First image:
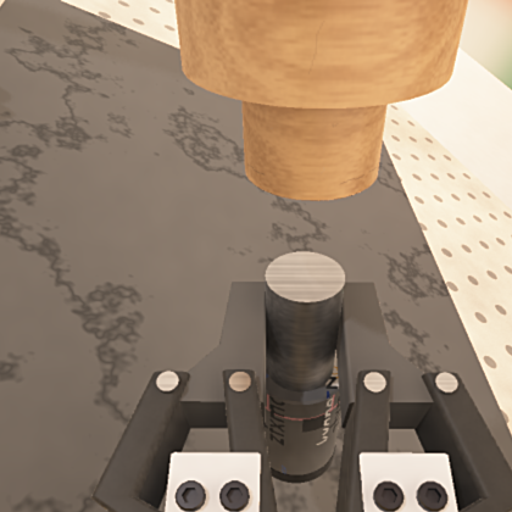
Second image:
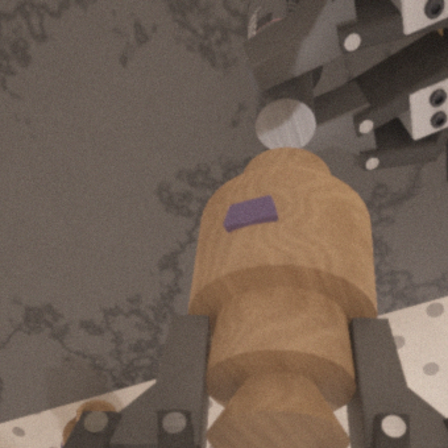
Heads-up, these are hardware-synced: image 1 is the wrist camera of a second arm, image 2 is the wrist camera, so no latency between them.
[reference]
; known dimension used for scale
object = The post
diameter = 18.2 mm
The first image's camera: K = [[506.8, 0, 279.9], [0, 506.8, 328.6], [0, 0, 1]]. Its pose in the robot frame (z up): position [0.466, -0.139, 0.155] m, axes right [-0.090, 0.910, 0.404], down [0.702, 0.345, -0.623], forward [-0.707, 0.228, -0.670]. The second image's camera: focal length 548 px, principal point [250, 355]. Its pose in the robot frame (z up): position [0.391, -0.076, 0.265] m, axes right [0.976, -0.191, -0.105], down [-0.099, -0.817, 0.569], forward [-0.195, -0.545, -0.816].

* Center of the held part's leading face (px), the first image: [311, 169]
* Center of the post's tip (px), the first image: [305, 275]
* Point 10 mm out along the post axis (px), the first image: [307, 238]
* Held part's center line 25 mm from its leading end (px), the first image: [318, 19]
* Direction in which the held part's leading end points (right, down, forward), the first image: [0.00, 0.74, 0.68]
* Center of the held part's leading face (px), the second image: [286, 184]
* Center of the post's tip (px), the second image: [285, 126]
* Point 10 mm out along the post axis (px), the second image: [285, 147]
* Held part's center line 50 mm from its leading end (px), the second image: [281, 333]
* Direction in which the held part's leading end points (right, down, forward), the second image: [0.06, -0.85, 0.52]
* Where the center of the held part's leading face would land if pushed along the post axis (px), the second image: [285, 127]
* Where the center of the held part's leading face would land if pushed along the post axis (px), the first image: [304, 275]

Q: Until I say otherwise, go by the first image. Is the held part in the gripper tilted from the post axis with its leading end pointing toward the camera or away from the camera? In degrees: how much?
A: Toward, 2°

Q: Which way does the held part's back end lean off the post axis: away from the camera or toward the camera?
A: Away

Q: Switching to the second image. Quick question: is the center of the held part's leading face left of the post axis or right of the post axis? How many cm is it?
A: 0.0 cm
